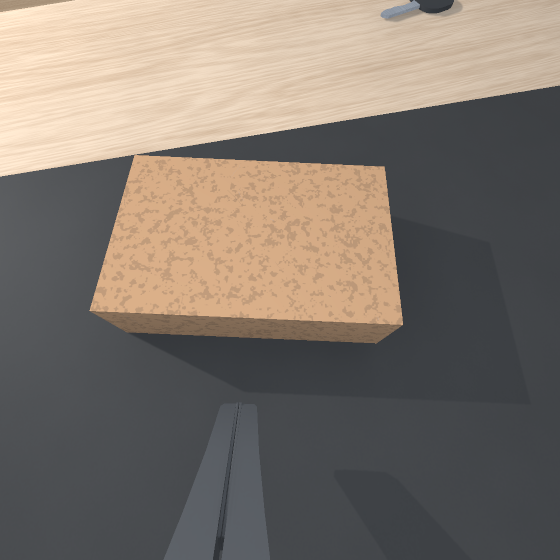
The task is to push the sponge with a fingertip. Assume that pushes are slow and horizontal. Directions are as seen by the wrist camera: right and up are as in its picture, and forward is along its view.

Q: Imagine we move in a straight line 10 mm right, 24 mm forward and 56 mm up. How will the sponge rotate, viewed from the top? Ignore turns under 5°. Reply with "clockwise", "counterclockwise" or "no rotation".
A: counterclockwise
